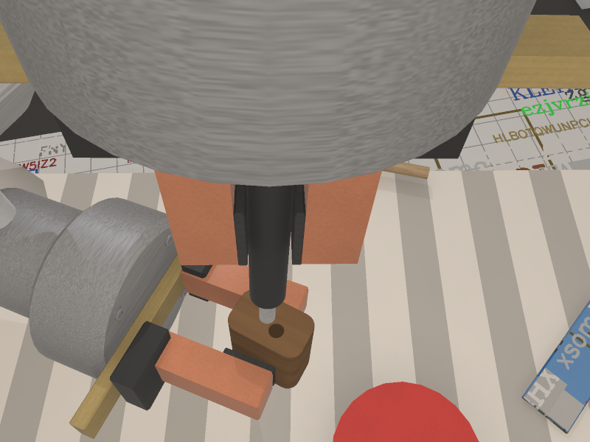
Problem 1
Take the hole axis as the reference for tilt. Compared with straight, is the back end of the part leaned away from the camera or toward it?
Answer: Away from the camera
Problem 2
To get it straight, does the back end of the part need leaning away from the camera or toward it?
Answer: Toward the camera
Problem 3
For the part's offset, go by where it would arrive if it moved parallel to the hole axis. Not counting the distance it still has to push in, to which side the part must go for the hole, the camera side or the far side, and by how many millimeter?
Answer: To the far side, 3 mm.
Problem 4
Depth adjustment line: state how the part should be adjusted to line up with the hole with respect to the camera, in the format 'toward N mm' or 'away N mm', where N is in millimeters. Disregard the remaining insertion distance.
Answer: away 3 mm
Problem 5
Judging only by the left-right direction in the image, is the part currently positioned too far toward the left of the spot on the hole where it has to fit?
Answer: Yes
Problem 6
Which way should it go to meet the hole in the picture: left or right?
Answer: Right
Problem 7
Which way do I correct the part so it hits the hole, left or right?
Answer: right
